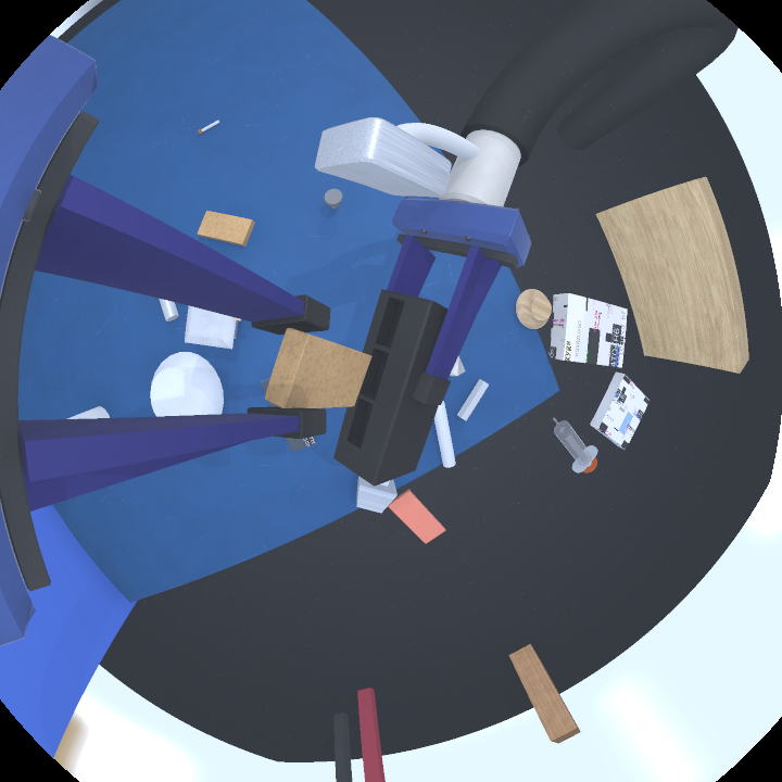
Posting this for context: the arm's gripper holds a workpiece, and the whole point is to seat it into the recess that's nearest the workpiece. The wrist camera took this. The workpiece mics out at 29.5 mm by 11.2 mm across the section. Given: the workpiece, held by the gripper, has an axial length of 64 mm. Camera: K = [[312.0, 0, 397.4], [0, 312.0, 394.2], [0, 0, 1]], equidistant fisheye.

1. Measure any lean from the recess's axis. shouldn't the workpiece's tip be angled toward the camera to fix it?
yes
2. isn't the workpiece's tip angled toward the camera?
no
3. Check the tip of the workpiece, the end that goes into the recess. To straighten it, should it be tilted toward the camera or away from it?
Toward the camera
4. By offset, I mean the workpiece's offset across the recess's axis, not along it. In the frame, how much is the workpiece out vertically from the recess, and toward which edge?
3.0 mm, toward the bottom edge
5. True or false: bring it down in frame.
False
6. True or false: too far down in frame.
True
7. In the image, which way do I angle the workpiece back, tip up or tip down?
Tip up
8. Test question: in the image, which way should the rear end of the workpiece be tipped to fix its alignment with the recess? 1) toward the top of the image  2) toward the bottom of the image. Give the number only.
2
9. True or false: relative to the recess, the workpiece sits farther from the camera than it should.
False
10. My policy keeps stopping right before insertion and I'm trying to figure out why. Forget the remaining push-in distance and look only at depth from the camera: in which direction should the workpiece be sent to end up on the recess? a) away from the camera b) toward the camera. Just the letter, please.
a
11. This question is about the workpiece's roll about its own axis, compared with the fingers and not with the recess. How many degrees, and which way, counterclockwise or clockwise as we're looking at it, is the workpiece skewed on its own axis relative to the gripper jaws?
20 degrees clockwise
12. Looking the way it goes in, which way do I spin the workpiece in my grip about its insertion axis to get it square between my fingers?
Counterclockwise
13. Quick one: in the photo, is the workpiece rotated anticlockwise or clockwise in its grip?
It's rotated clockwise in its grip.
